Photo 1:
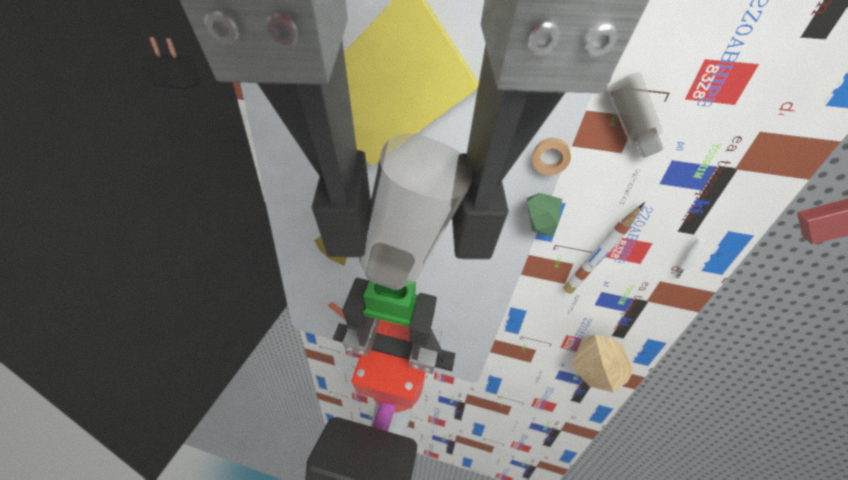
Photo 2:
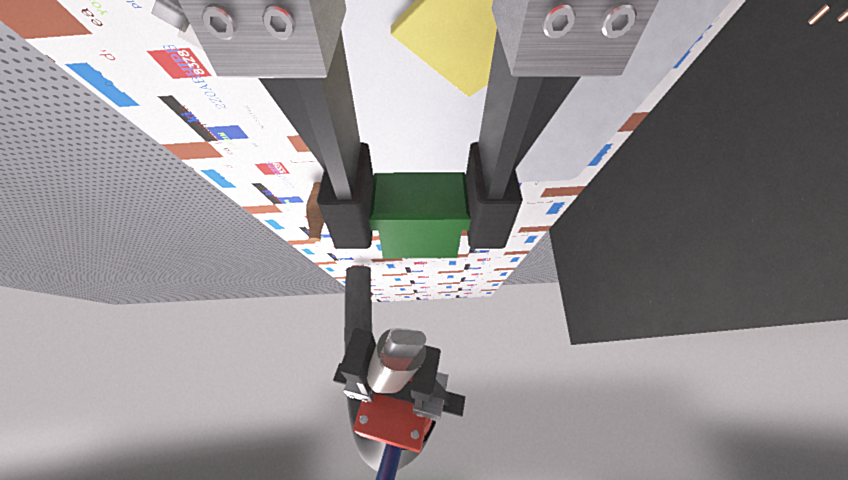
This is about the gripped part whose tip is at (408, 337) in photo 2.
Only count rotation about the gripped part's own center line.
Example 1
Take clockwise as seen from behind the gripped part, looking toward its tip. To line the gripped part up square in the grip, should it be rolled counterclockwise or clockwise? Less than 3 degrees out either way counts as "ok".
counterclockwise
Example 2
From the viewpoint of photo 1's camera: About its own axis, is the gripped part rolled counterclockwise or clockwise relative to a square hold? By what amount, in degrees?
clockwise, 15 degrees
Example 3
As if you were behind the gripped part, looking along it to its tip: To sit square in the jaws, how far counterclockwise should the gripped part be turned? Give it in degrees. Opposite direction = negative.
15
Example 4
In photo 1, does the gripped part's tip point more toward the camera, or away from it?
away
